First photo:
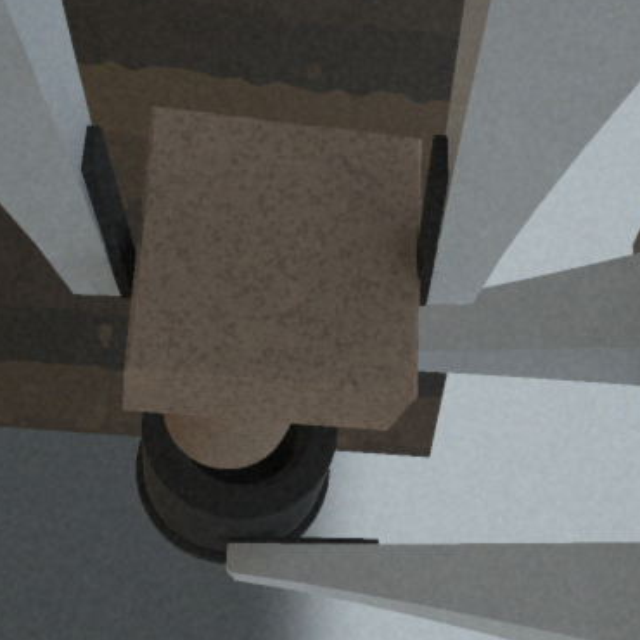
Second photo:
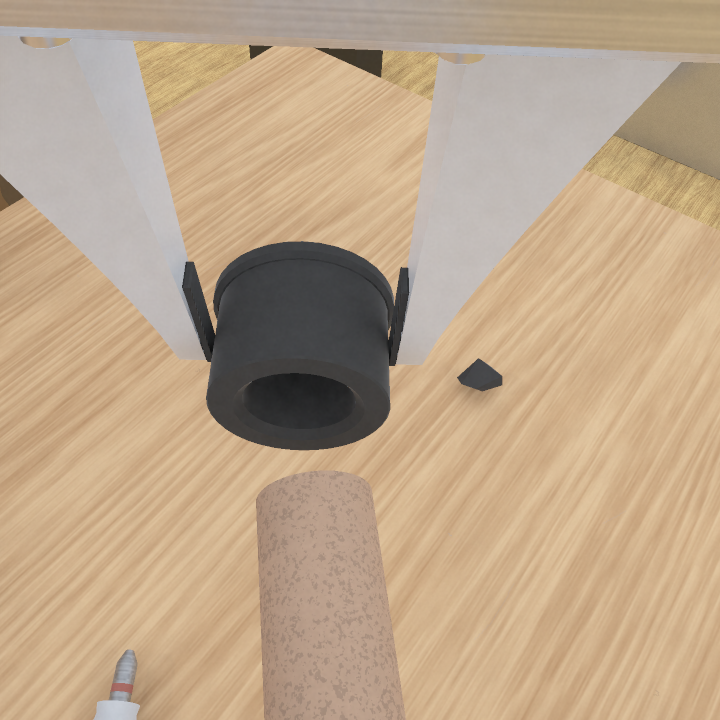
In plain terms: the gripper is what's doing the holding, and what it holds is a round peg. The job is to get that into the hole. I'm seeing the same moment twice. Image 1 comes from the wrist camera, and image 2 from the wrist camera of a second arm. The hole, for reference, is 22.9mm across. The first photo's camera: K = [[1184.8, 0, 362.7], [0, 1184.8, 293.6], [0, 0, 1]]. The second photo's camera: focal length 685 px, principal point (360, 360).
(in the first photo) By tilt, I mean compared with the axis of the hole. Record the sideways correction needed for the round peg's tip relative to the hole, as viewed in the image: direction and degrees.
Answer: Right, 3°
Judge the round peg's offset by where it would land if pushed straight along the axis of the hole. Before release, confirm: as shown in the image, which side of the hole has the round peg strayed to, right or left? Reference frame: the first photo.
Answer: Left
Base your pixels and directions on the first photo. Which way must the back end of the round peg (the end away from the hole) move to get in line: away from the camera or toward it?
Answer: Away from the camera
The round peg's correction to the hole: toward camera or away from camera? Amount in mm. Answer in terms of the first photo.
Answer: Away from camera, 4.0 mm.
